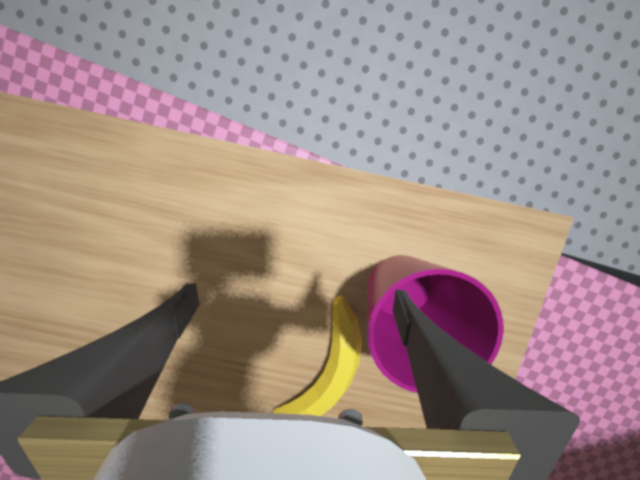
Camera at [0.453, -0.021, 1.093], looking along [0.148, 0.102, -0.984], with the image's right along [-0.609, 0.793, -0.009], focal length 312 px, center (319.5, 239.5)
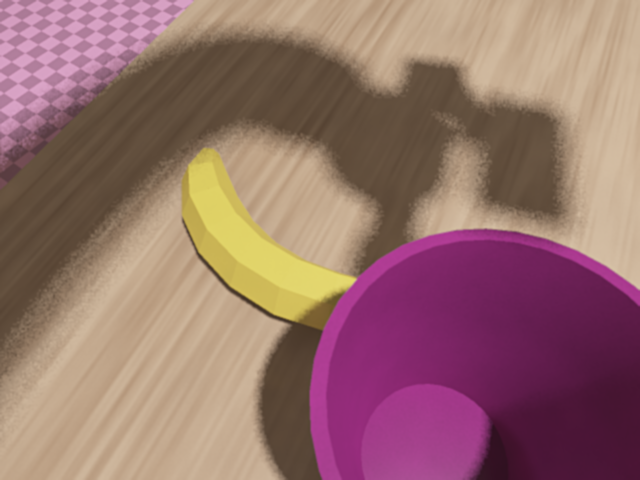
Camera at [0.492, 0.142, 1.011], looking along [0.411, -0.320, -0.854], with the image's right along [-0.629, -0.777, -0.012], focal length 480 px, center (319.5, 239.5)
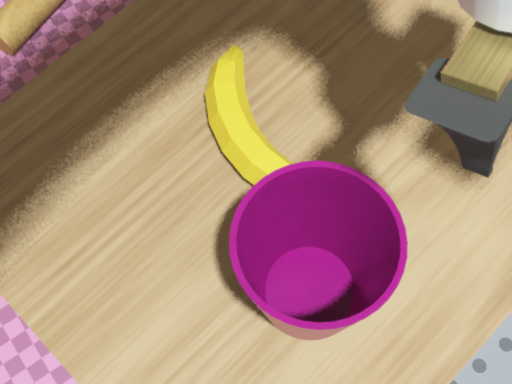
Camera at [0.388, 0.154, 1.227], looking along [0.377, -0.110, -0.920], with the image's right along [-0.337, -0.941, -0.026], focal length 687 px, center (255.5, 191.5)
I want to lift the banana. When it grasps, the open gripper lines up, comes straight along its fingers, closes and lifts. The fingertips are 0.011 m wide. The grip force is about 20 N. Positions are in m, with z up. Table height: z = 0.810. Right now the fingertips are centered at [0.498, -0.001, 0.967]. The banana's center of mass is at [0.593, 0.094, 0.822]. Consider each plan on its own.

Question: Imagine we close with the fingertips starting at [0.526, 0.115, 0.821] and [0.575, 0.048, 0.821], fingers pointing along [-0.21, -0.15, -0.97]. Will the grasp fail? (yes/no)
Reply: no

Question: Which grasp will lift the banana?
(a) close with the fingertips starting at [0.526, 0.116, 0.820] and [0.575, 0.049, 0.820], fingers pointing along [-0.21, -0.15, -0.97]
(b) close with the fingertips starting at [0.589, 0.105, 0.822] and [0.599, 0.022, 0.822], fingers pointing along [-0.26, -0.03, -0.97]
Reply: (a)

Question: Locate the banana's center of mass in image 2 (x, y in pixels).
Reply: [266, 252]

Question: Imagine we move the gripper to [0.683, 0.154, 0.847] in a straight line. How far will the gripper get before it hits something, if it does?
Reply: All the way
